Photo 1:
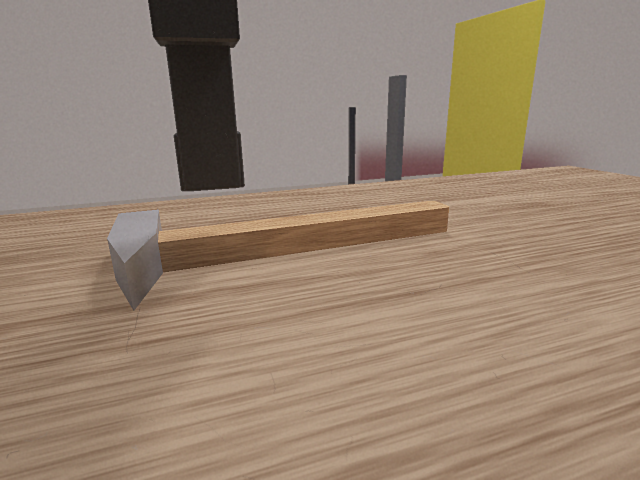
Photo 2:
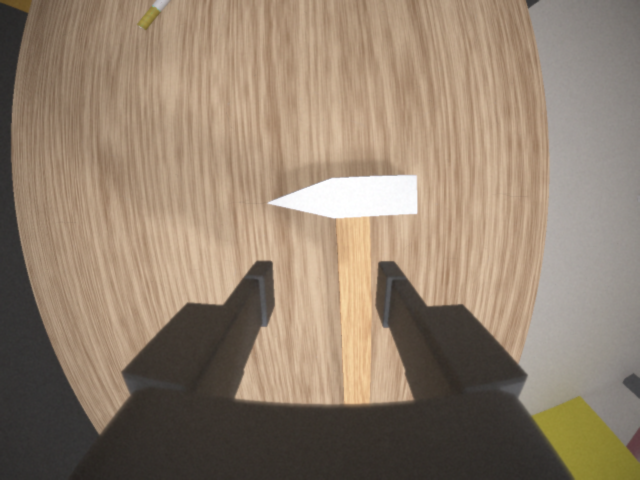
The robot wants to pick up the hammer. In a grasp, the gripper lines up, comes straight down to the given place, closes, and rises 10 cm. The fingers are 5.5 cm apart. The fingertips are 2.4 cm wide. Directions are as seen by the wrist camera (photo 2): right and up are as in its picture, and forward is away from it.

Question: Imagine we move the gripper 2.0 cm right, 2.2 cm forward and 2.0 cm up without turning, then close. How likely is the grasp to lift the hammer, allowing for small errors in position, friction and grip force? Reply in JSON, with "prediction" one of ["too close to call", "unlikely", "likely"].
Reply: {"prediction": "unlikely"}

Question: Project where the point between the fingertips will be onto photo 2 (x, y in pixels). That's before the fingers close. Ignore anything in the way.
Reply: [357, 245]

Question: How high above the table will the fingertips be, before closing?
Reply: 2.6 cm
